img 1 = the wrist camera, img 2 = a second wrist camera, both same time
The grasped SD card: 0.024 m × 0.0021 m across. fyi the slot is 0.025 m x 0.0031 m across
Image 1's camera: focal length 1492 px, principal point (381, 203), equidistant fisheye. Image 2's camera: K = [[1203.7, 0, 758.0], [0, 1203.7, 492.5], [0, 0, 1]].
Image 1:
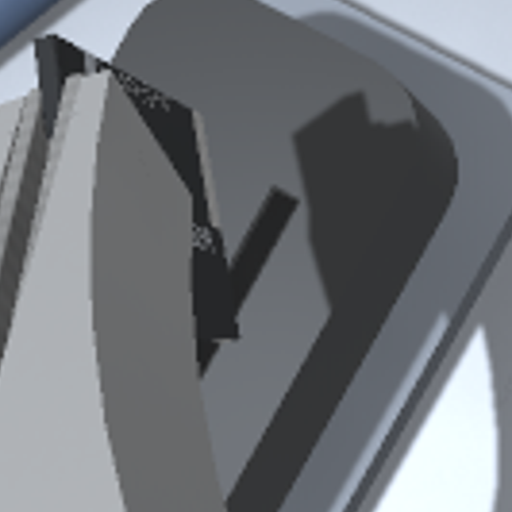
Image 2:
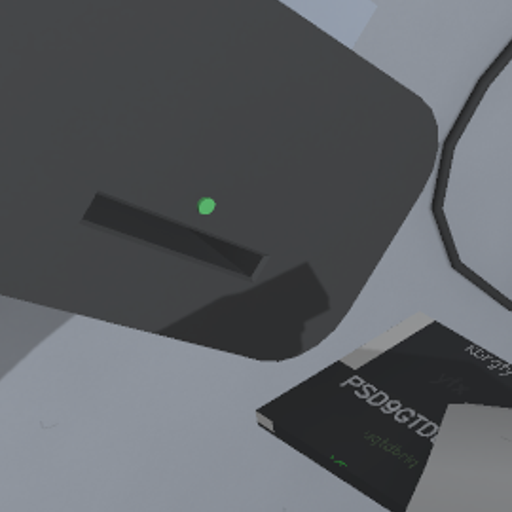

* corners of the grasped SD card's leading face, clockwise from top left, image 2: (253, 409), (418, 310), (418, 324), (256, 424)
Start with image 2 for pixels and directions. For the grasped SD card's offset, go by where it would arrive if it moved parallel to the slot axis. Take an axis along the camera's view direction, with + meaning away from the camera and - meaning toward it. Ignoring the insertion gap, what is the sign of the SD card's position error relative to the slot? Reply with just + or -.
+
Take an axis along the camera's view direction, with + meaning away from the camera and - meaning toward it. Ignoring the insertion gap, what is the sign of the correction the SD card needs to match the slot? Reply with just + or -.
-
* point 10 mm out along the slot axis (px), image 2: (241, 286)
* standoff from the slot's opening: 21.5 mm
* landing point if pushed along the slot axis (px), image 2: (216, 267)
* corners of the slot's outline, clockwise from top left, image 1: (274, 189), (296, 201), (193, 387), (172, 374)
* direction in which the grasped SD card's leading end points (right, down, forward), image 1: [0.29, 0.17, 0.94]
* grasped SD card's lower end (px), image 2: (341, 364)
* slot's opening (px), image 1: (233, 288)
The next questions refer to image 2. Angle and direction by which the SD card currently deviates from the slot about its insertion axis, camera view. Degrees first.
42° counterclockwise
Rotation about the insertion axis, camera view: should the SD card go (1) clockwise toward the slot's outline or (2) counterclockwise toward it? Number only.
1
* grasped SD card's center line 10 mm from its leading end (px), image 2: (407, 404)
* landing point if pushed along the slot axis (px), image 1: (271, 248)
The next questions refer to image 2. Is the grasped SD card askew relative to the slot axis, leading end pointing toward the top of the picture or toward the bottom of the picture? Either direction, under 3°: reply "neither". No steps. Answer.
down
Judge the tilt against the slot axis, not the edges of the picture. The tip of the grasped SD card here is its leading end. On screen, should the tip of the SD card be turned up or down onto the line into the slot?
up
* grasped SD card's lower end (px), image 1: (211, 228)
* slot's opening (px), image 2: (183, 241)
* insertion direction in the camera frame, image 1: [0.21, 0.12, 0.97]
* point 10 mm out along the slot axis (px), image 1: (205, 282)
